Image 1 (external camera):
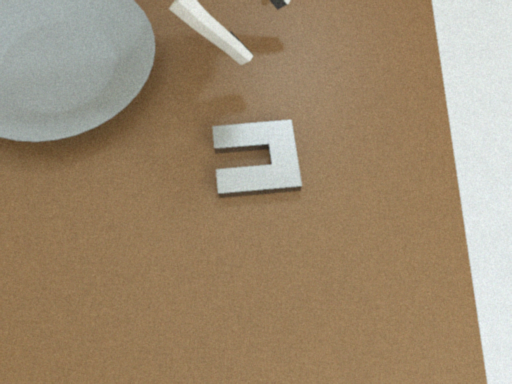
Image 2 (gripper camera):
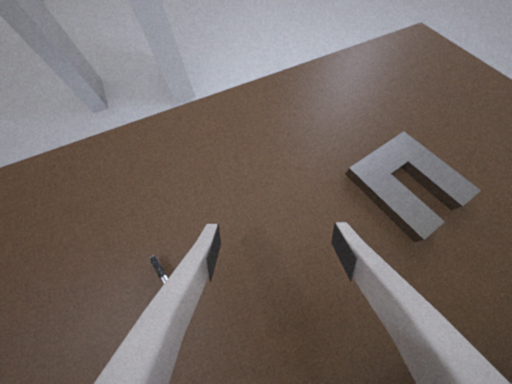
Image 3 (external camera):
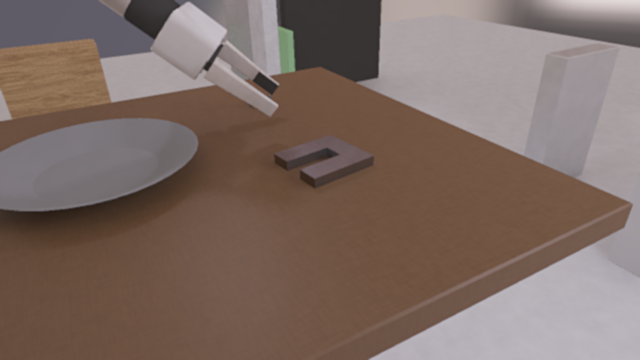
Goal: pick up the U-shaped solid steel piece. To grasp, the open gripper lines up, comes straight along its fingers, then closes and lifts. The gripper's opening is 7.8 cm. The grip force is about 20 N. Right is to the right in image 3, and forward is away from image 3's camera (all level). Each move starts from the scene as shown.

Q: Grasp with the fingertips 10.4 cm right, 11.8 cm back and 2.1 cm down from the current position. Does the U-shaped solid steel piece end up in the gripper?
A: No

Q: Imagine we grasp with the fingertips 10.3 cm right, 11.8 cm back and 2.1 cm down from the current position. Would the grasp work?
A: No.

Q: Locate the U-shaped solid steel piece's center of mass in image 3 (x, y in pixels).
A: (326, 158)

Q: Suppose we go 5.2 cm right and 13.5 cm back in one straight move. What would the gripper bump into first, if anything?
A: Nothing

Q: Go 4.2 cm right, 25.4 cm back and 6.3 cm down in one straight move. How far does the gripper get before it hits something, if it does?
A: About 7.2 cm

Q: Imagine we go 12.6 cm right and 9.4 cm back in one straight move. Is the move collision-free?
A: Yes

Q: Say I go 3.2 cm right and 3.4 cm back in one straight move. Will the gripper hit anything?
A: No.
